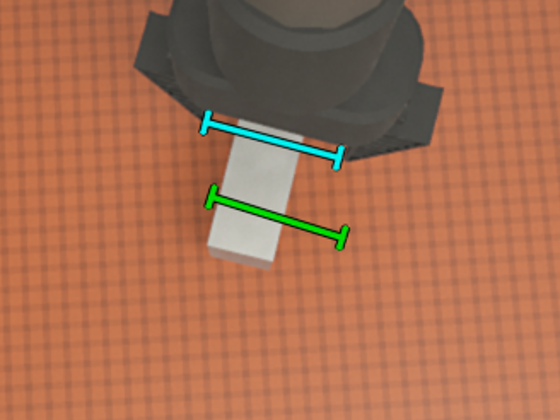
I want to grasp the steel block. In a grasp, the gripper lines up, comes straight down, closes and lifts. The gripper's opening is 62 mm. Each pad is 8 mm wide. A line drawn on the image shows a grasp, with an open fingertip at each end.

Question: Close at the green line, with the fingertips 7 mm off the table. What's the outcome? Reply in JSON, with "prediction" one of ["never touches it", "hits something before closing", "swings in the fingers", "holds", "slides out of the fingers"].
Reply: {"prediction": "holds"}
